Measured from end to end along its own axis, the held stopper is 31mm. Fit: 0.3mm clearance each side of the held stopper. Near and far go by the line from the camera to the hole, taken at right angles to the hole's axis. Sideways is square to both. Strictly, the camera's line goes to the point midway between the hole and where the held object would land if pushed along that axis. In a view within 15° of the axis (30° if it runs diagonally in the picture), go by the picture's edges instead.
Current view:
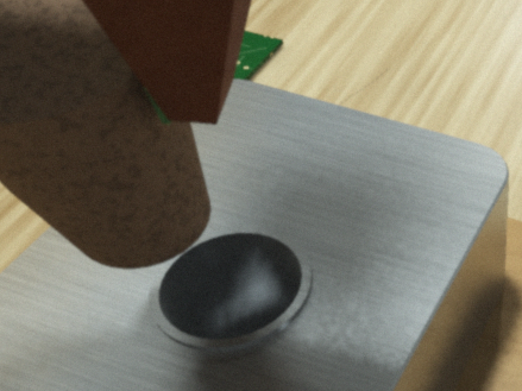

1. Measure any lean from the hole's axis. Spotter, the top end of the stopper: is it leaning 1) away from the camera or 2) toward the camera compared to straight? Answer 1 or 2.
2
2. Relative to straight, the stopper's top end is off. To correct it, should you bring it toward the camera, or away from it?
away
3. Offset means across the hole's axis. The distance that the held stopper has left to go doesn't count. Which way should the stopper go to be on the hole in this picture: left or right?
right
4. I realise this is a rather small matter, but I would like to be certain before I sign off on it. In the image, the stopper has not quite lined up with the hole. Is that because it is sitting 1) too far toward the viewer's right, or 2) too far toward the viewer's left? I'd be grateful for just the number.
2
